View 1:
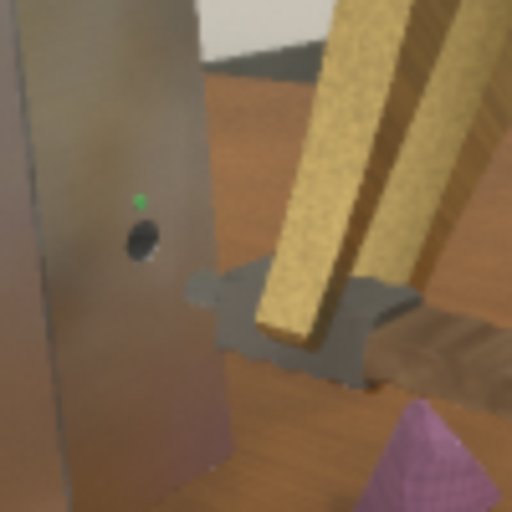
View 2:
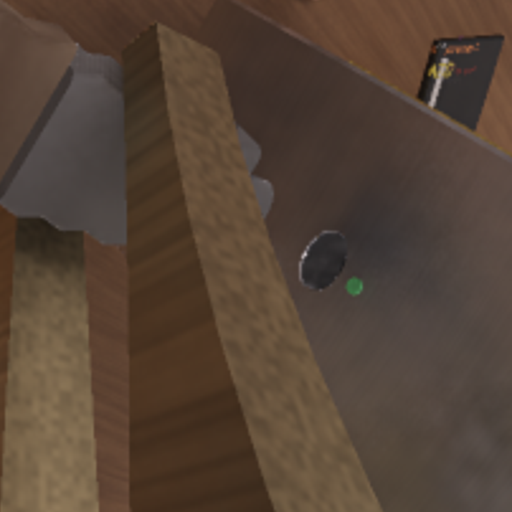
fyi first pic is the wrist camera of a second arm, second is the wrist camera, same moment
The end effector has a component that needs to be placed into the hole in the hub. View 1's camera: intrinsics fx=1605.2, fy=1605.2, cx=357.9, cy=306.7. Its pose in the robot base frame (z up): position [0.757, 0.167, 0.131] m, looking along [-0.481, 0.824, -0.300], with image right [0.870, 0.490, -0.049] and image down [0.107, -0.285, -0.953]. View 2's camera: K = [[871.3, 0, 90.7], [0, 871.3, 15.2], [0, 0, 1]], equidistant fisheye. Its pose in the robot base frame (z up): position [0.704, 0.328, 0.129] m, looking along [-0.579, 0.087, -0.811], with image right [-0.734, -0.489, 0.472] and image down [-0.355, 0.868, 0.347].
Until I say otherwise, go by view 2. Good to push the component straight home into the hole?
Not yet. Swing the component's tail end 8 deg nearer to the camera, pivoting on its tip. Roll it 4 deg anticlockwise, as seen from its tail end. Move the component 3.7 mm toward the bottom of the picture and 4.2 mm nearer to the camera. Then push it straight in.
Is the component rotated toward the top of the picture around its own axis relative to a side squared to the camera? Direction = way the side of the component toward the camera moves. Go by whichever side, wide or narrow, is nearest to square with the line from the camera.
No
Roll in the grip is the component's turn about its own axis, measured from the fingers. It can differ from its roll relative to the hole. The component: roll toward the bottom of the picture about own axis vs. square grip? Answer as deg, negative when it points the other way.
-31
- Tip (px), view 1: [197, 286]
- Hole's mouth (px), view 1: [143, 241]
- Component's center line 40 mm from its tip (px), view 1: [446, 354]
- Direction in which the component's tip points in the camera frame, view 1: [-0.87, -0.23, 0.42]
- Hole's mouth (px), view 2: [323, 260]
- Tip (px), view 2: [255, 207]
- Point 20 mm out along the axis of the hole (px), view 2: [220, 231]
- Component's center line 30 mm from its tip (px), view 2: [40, 123]
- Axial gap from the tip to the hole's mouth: 10.7 mm
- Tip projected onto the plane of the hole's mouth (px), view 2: [306, 224]
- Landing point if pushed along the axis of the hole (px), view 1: [137, 278]
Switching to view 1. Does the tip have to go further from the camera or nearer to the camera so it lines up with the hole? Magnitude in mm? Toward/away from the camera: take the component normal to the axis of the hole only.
Further, 0.4 mm
